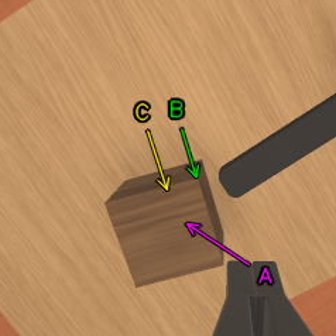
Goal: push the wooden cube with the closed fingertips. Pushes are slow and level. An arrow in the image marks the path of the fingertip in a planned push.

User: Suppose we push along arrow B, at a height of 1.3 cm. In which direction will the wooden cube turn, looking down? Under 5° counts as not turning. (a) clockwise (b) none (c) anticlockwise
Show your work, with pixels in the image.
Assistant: The push goes from [181, 128] to [196, 177].
In the image, it goes mostly down.
The center of mass is at [170, 219]. Projected to the push's height, it's at [173, 211].
The push's line passes right of the center of mass.
Pushing down, right of the center of mass, turns it clockwise.
Answer: a
